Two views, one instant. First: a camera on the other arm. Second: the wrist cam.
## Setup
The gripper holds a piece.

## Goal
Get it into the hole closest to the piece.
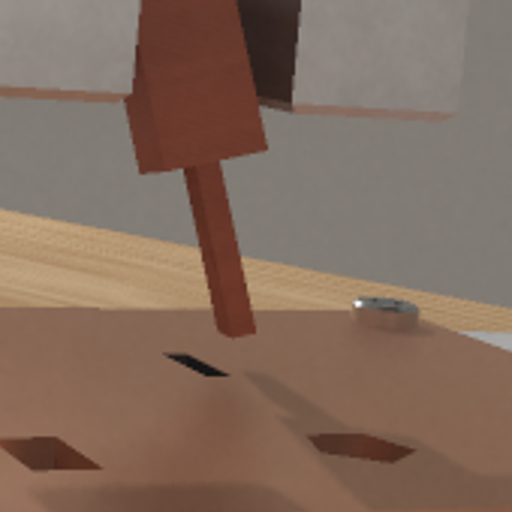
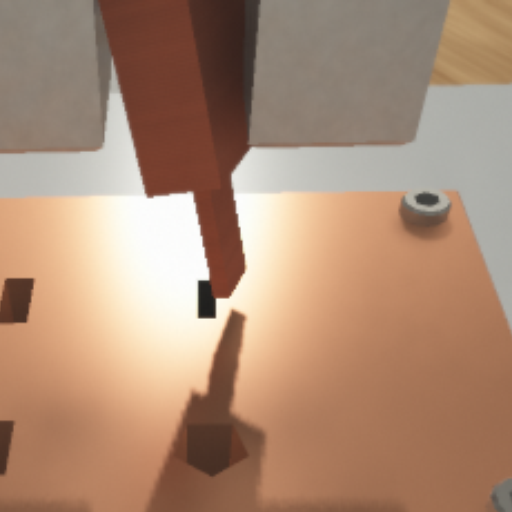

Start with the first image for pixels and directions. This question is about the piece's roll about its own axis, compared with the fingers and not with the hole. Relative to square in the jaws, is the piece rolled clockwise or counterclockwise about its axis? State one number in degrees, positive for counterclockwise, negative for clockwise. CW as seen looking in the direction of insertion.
-19

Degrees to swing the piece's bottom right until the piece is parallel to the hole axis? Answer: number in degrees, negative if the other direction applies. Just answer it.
-17

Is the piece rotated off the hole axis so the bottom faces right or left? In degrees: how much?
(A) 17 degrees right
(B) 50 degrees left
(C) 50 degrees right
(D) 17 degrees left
A

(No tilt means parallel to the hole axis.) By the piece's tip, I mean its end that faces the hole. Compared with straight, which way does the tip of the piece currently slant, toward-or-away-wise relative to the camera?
Toward the camera

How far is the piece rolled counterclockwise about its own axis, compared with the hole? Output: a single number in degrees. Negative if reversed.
-18
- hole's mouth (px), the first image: [196, 364]
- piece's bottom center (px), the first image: [236, 332]
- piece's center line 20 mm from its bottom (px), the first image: [179, 64]
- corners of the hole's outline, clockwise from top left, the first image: [163, 354], [187, 354], [230, 375], [205, 375]
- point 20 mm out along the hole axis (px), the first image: [220, 92]
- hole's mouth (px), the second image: [206, 298]
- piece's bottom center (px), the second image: [230, 284]
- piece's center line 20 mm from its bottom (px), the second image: [192, 77]
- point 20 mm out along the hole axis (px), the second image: [214, 112]
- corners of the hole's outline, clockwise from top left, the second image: [196, 279], [214, 279], [216, 317], [197, 318]
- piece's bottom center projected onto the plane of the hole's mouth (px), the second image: [229, 304]
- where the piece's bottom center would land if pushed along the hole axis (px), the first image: [233, 368]
